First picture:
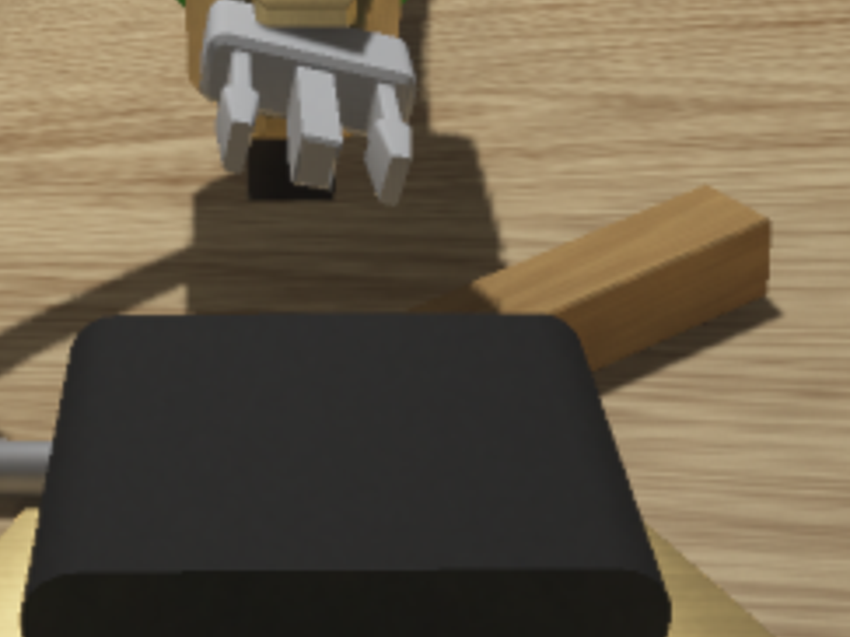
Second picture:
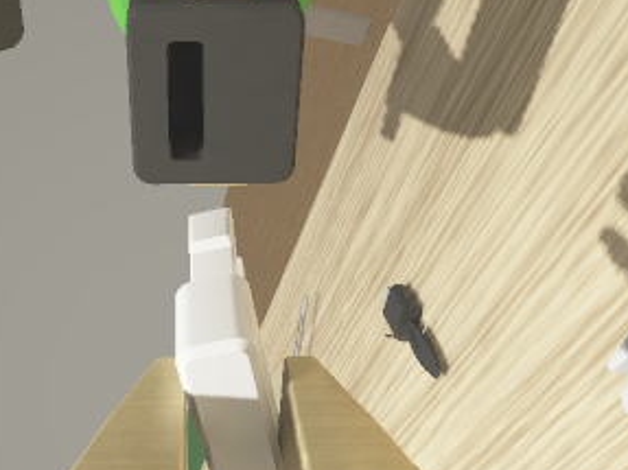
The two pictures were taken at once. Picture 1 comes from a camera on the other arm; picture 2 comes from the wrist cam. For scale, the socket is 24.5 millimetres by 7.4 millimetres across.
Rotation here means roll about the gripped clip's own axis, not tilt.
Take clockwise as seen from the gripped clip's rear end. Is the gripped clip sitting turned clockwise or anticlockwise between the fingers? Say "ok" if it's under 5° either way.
Anticlockwise

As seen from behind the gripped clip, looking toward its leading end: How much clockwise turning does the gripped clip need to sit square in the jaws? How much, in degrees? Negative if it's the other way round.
13

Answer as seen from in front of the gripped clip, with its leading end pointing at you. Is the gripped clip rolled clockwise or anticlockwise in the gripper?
Clockwise

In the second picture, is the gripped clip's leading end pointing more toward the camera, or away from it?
Away

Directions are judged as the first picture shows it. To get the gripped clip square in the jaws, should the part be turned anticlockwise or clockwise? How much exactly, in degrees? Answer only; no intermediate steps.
13° anticlockwise
